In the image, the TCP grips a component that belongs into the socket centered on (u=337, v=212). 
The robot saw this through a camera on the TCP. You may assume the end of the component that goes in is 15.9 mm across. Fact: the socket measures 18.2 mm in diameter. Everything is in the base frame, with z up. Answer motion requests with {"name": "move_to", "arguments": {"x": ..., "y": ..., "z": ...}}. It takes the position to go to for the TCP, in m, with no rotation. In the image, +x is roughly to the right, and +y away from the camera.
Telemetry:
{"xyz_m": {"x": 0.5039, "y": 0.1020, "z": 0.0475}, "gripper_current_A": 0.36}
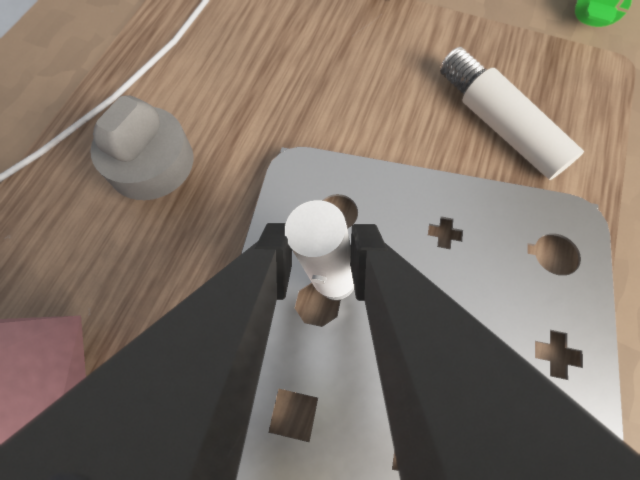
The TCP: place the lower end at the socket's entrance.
{"name": "move_to", "arguments": {"x": 0.5065, "y": 0.1346, "z": 0.0456}}

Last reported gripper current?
0.36 A
